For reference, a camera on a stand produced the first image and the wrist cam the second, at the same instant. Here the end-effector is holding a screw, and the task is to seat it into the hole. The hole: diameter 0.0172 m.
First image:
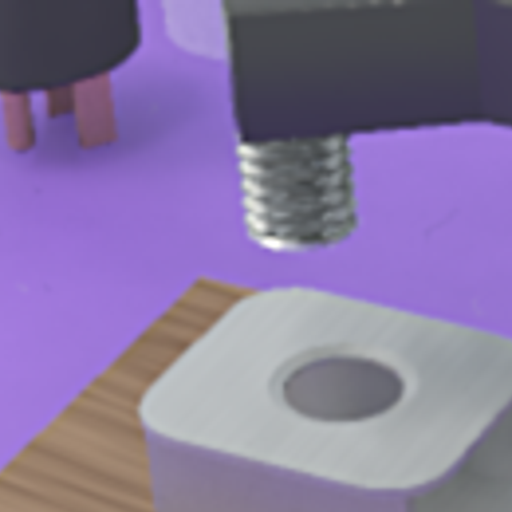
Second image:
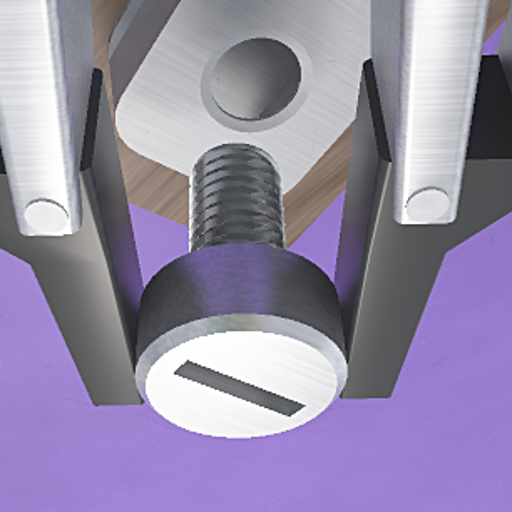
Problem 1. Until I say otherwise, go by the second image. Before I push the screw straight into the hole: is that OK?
No. Swing the screw's rear end 8° to the right, pivoting on its tip. Move the screw 7.7 mm to the right and 1.6 mm toward the viewer. Then push it straight in.
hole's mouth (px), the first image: (343, 383)
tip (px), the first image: (303, 230)
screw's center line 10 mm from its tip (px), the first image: (296, 162)
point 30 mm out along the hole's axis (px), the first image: (328, 197)
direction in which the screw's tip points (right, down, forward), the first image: [0.01, 0.83, 0.55]
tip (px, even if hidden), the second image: (235, 177)
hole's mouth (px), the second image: (256, 84)
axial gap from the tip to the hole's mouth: 21.1 mm
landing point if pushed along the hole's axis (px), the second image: (218, 103)
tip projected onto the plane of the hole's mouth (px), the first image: (314, 358)
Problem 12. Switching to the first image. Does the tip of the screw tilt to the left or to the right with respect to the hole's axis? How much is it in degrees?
1° right
